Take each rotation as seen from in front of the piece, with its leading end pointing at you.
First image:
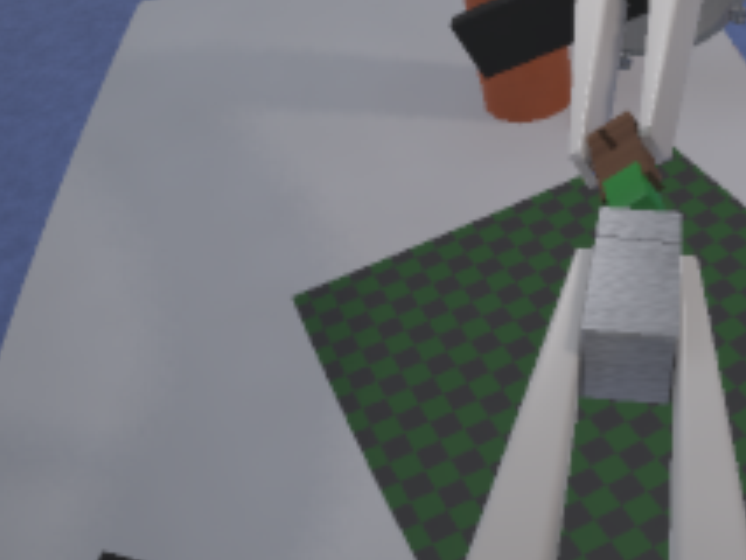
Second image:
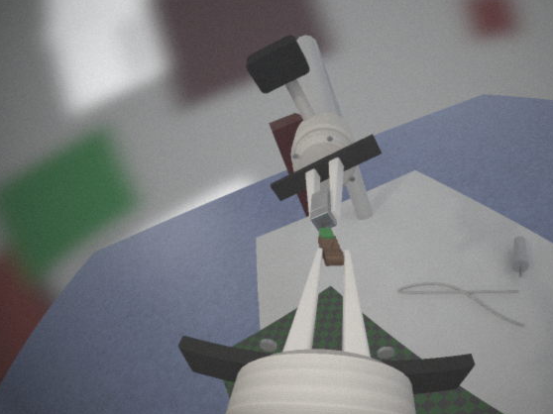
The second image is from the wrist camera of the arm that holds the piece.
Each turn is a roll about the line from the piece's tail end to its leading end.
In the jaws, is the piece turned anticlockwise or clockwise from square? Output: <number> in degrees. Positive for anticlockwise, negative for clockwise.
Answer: 5
